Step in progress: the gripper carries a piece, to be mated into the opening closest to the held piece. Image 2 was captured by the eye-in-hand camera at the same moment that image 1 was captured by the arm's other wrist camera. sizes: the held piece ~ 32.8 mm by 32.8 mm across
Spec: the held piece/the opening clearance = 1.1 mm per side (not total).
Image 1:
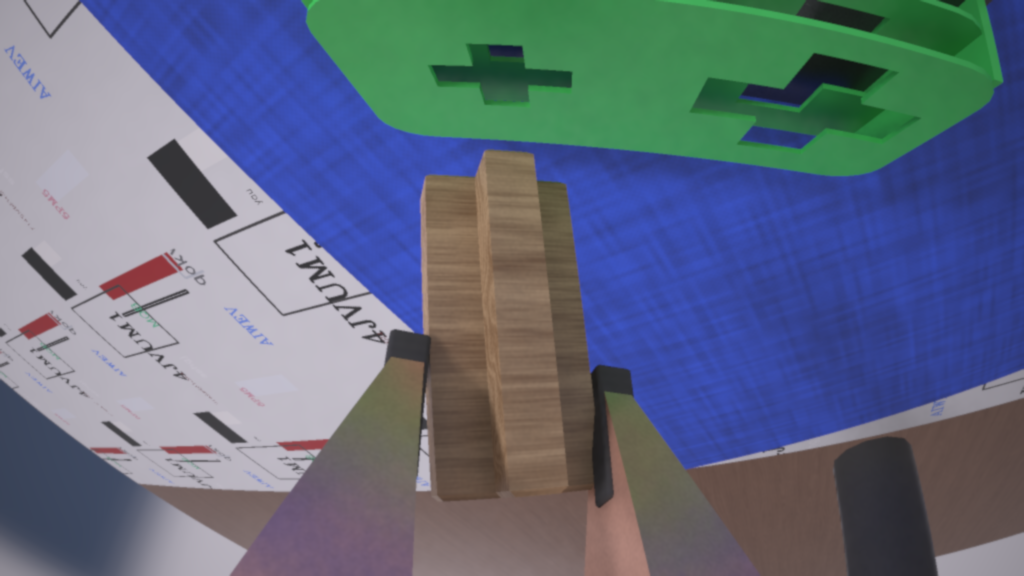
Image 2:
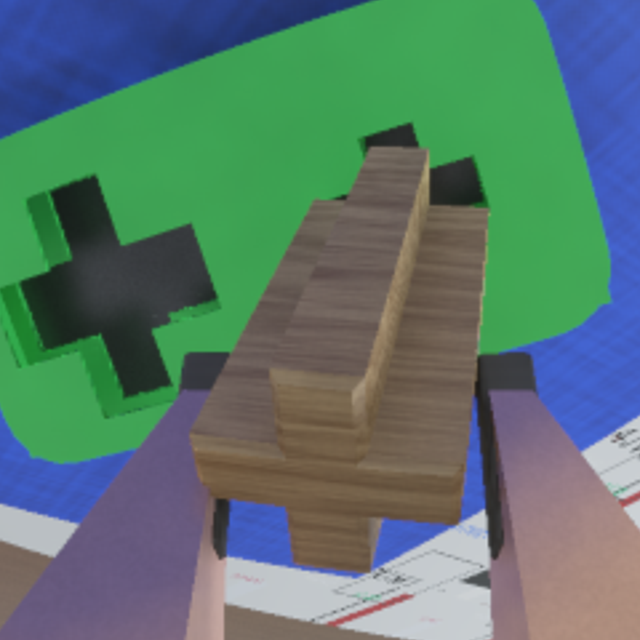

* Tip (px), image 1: [492, 186]
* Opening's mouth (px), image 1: [501, 78]
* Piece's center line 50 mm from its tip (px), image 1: [508, 400]
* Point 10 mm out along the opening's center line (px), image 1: [497, 114]
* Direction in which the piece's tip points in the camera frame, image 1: [-0.08, -0.93, 0.35]
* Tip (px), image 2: [401, 226]
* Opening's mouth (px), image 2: [407, 204]
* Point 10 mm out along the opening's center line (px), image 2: [407, 210]
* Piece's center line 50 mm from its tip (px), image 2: [353, 387]
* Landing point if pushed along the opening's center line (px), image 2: [404, 205]
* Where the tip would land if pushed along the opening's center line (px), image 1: [504, 78]
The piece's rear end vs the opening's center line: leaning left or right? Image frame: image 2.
Left
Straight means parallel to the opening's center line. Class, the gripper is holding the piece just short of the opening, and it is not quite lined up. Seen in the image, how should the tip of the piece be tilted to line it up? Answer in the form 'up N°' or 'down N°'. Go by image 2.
down 17°
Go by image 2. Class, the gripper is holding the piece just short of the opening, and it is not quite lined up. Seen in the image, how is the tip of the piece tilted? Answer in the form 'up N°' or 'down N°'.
up 17°
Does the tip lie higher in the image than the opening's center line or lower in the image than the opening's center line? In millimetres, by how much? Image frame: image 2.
Lower, 0.3 mm
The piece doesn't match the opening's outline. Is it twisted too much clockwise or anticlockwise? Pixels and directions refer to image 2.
clockwise
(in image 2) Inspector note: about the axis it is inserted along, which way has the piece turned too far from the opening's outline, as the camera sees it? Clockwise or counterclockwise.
clockwise
